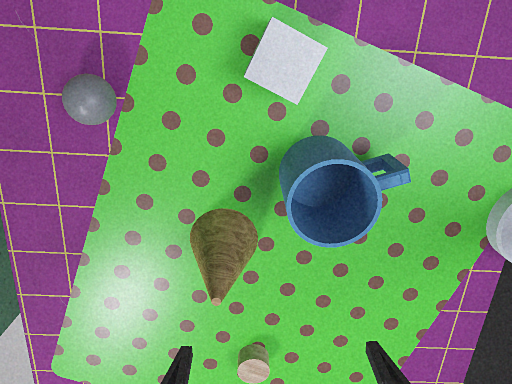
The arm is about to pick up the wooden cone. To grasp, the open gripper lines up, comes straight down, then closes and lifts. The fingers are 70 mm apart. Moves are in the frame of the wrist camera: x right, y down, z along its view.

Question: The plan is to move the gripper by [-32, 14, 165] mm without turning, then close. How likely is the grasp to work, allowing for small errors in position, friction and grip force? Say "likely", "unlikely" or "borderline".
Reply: likely

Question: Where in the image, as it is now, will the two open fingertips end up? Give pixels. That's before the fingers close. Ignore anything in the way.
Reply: [186, 285] and [270, 283]

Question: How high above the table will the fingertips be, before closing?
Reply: 77 mm

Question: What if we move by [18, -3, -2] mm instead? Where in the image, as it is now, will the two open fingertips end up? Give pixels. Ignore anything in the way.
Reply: [237, 344] and [412, 339]

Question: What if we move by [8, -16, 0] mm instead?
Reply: [212, 311] and [385, 306]

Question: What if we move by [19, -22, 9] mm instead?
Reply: [240, 289] and [402, 285]
